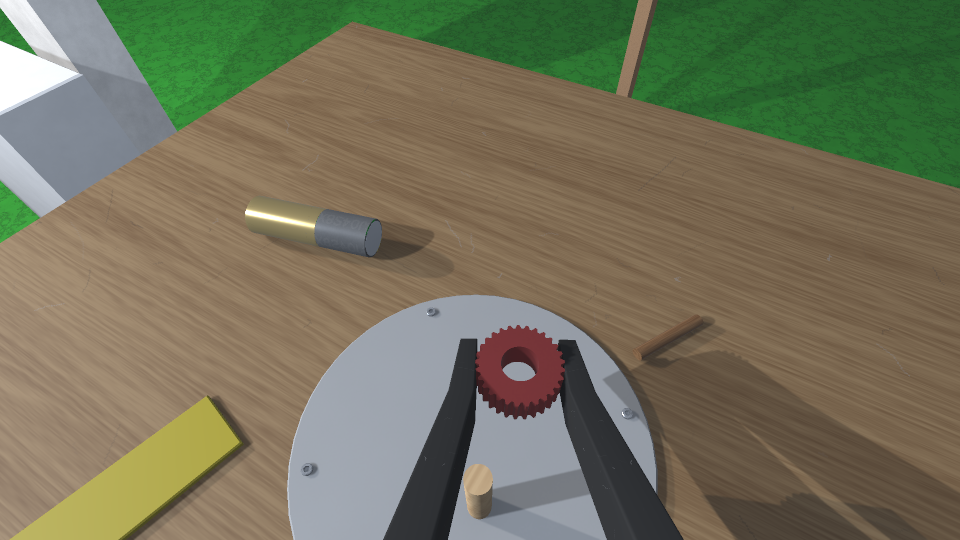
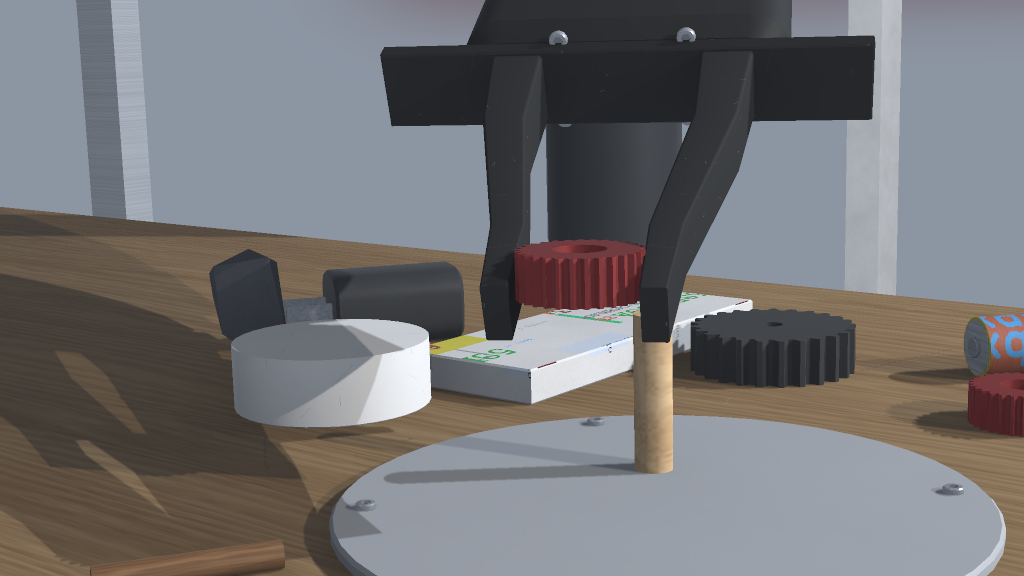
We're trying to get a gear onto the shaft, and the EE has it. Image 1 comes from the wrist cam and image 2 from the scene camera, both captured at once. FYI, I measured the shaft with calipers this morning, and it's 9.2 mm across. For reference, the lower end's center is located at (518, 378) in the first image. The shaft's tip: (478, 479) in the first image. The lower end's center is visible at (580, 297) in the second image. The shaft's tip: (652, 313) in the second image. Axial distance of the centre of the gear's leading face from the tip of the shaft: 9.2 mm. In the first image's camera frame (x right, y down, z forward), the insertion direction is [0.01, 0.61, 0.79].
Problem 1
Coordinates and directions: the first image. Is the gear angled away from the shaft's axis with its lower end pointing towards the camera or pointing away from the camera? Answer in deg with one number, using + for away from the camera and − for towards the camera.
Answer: 0
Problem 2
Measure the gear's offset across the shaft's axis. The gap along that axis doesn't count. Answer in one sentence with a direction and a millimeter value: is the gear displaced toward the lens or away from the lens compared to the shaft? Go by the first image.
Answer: It is displaced 30.2 mm away from the lens.
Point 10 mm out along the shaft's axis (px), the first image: (477, 470)
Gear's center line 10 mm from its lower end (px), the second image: (579, 251)
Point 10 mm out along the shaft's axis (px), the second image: (652, 271)
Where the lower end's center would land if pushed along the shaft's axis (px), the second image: (581, 339)
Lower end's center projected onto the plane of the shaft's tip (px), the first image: (516, 389)
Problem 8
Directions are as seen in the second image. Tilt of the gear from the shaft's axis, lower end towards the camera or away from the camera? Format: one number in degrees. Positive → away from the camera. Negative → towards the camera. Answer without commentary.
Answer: 0
